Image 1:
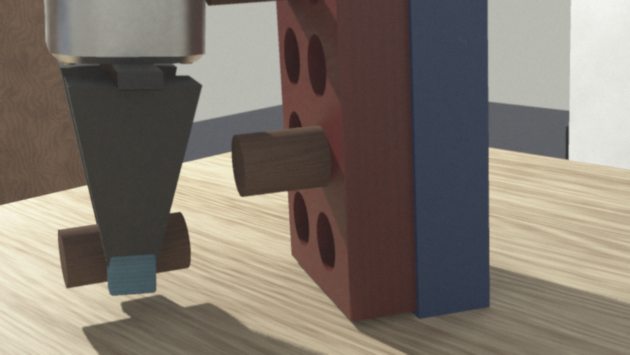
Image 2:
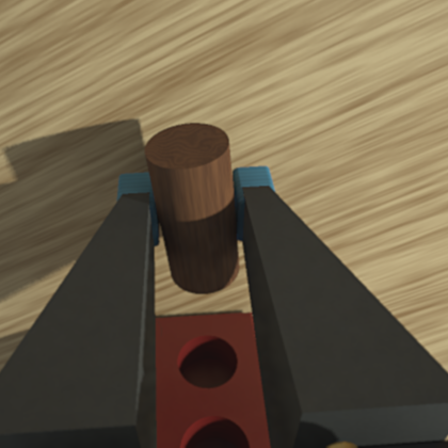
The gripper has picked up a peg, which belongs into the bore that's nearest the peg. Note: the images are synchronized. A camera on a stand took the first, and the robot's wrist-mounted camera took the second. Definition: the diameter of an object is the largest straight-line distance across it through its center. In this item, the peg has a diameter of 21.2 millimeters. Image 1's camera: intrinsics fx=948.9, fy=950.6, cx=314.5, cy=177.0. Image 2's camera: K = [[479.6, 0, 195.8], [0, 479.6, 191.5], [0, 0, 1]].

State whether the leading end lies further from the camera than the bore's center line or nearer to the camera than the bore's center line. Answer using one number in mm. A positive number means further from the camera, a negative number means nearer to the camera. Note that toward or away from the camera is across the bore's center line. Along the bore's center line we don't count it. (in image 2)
+1.8
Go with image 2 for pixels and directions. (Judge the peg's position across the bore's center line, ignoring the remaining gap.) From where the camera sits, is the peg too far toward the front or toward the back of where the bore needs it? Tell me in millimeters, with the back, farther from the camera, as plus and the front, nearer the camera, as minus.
+1.8 mm
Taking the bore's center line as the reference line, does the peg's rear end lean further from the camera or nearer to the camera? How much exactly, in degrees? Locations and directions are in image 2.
1° nearer
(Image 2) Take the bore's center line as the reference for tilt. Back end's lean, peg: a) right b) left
b
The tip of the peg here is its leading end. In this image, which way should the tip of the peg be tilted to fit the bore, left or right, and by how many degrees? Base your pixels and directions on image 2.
Left, 5 degrees
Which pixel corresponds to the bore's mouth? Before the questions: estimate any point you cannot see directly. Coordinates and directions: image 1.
(301, 219)
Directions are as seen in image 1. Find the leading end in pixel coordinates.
(183, 239)
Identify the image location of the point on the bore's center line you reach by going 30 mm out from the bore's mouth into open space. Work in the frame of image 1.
(224, 229)
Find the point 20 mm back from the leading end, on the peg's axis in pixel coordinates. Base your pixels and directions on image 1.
(129, 248)
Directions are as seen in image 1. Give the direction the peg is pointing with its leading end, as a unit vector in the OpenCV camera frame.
[0.93, -0.13, 0.35]
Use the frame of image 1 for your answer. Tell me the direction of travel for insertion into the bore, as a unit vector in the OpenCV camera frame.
[0.95, -0.12, 0.27]
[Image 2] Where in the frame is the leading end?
(204, 267)
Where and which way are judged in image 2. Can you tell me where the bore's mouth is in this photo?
(207, 360)
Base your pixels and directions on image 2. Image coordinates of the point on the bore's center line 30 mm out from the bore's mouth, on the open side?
(206, 305)
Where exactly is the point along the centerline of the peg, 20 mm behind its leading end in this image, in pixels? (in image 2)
(197, 217)
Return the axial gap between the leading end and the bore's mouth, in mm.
45.6
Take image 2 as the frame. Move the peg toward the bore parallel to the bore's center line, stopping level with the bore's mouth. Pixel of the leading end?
(207, 356)
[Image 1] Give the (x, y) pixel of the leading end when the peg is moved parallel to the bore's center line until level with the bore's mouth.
(301, 223)
